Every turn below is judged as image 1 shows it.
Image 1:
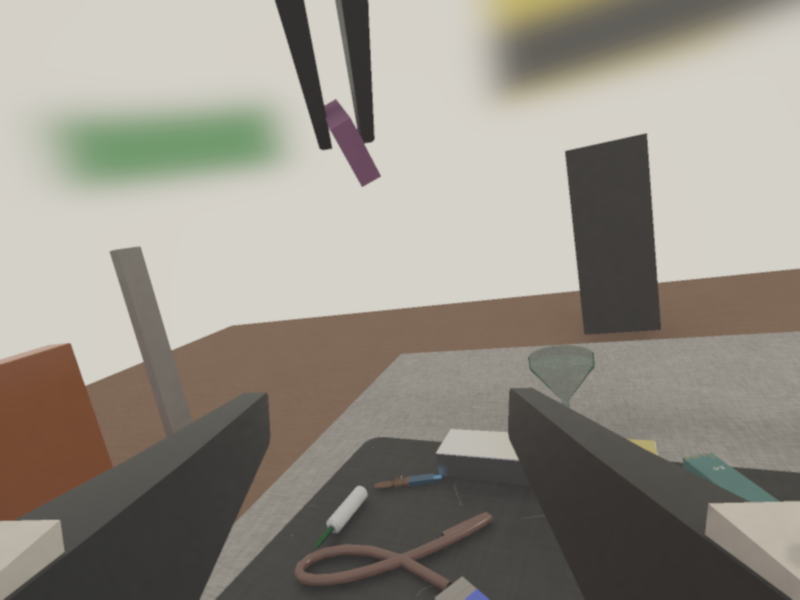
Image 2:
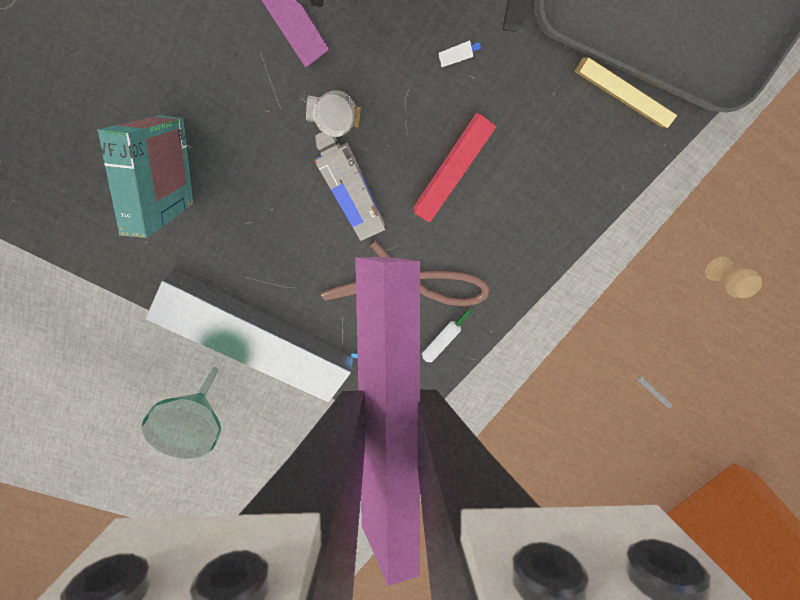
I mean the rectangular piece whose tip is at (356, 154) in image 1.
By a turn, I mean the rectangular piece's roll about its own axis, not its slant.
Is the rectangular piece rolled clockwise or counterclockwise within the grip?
counterclockwise

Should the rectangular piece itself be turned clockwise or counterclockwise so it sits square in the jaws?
clockwise
